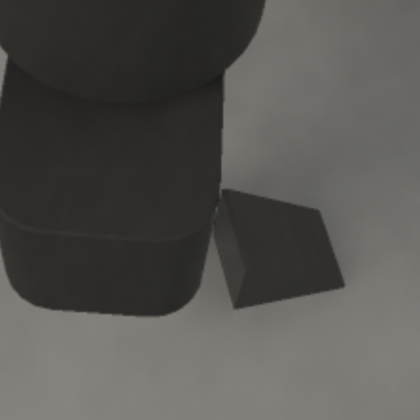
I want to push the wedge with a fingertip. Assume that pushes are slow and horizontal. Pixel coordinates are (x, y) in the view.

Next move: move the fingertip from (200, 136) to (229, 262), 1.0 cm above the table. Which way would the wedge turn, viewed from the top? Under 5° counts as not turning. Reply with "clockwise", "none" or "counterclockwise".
counterclockwise
